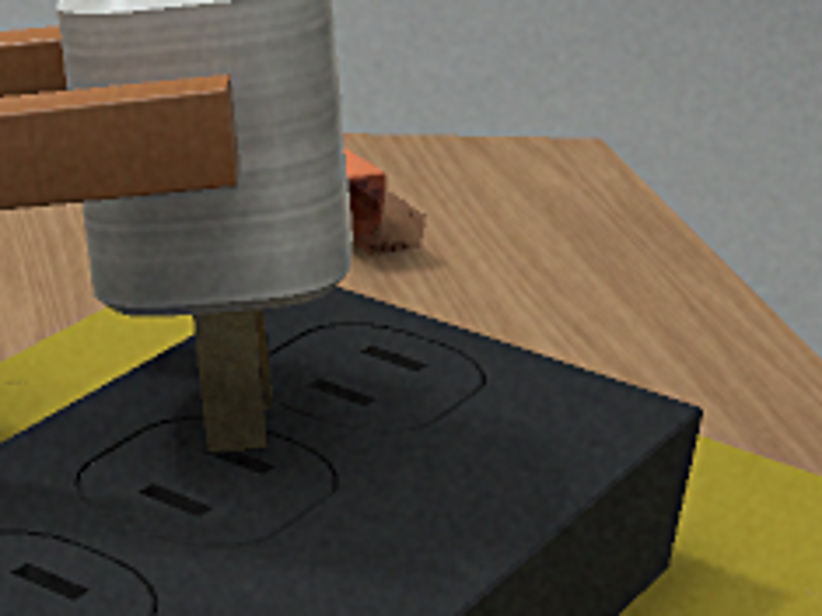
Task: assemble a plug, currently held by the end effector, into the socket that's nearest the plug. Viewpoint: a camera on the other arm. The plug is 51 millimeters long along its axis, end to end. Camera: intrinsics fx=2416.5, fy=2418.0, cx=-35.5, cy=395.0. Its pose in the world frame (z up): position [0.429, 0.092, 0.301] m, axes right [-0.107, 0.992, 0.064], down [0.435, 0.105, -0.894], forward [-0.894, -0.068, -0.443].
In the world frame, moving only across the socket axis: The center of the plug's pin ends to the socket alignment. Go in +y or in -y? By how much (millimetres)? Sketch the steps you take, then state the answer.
Move right ≈ -3.0 mm, along [0.05, 1.00, 0.00]
Move away from the camera ≈ -9.8 mm, along [-1.00, 0.05, 0.00]
y: -3.0 × 1.0 + -9.8 × 0.05 = -3.5 mm
Final answer: -y, 3.5 mm

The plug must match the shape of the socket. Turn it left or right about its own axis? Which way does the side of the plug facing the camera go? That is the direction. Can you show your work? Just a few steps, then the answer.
Across its leading end, its midline runs from (213, 431) to (270, 427)
Matched to the socket, that would run from (217, 426) to (266, 432)
So it's rolled about 28° right
Final answer: left

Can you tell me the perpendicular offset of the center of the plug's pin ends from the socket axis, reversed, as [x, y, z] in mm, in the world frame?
[9.7, -3.4, 0.0]

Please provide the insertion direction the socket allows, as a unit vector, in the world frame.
[0.00, 0.00, -1.00]

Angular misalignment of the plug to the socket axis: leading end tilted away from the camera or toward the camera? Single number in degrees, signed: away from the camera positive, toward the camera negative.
-6

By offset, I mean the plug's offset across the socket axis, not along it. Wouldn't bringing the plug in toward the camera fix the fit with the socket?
Yes

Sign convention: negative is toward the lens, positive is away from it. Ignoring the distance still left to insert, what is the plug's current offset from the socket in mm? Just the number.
9.8
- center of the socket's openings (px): (207, 479)
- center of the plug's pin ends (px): (241, 429)
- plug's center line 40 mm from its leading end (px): (203, 70)
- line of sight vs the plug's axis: 70°
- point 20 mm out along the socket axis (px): (229, 307)
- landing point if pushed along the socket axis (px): (240, 441)
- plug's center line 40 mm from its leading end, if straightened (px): (286, 82)
